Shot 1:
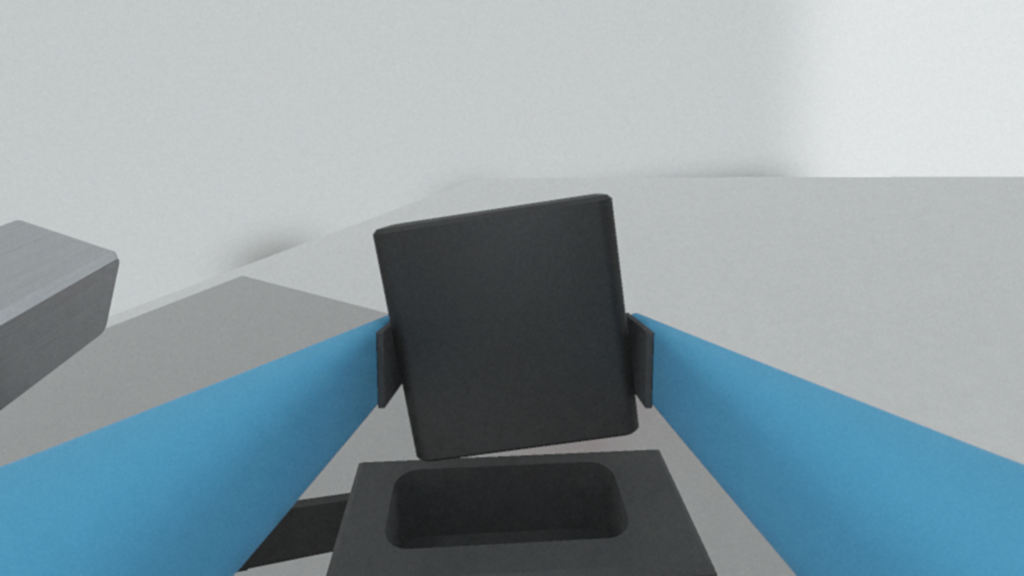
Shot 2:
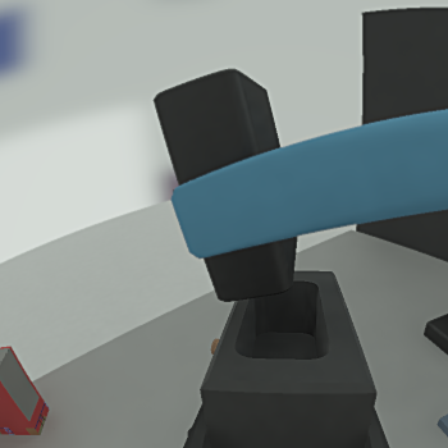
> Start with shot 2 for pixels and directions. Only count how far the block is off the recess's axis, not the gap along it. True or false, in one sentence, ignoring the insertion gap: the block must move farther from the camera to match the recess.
False, it must not move farther from the camera.
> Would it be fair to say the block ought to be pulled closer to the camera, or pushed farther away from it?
pulled
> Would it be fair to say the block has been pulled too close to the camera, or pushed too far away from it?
pushed
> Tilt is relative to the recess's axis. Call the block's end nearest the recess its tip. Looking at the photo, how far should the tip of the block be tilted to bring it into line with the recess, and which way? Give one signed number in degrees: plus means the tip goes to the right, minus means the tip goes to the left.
-13.1°
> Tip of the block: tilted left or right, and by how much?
Right by 13.1°
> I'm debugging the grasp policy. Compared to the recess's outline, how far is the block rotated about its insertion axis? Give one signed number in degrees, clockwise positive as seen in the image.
3.7°
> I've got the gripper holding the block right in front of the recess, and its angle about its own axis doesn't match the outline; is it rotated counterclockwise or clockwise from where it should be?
It's rotated 3.7° clockwise from where it should be.
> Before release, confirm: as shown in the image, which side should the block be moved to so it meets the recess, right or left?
Right
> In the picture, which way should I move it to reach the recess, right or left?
right
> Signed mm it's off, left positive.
5.9 mm
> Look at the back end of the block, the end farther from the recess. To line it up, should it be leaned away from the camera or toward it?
Away
